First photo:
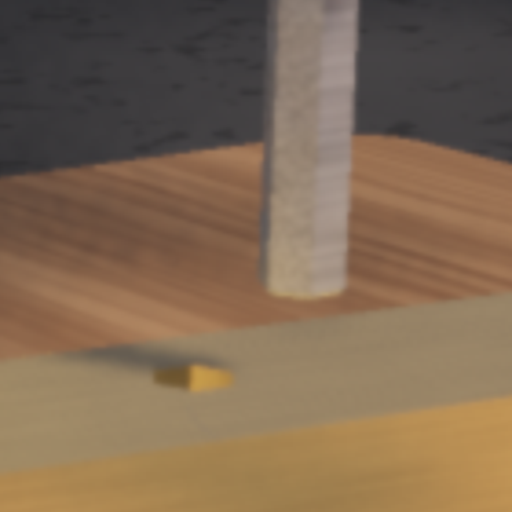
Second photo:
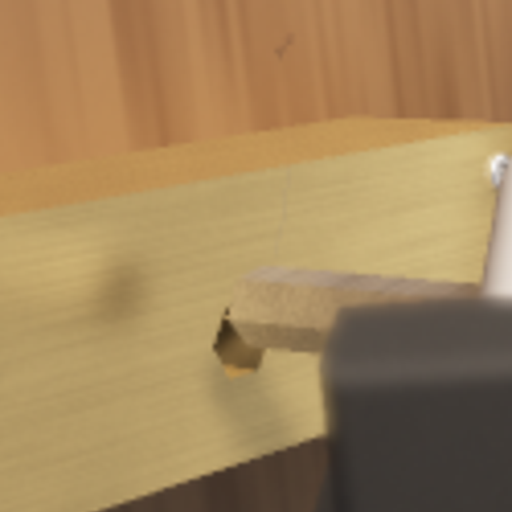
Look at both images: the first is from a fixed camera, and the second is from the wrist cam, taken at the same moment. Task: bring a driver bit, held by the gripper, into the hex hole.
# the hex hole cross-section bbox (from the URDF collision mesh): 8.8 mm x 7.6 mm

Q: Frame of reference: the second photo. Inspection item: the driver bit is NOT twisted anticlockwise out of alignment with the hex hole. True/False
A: False

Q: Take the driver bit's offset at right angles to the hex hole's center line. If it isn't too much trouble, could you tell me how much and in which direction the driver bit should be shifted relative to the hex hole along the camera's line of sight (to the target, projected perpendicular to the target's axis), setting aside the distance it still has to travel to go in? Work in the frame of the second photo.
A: 9 mm away from the camera

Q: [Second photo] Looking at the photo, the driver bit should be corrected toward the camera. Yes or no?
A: No
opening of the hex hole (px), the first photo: (193, 378)
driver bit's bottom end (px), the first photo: (300, 289)
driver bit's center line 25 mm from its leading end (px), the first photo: (311, 24)
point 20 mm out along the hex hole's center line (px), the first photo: (200, 172)
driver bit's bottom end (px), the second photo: (252, 305)
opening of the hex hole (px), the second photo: (242, 339)
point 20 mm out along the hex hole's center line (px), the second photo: (386, 355)
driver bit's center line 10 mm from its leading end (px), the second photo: (327, 312)
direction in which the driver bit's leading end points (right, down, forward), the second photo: [-0.85, -0.03, 0.53]
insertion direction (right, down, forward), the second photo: [-0.85, -0.03, 0.53]
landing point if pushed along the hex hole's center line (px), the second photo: (186, 298)
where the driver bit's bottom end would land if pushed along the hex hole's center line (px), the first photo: (296, 384)
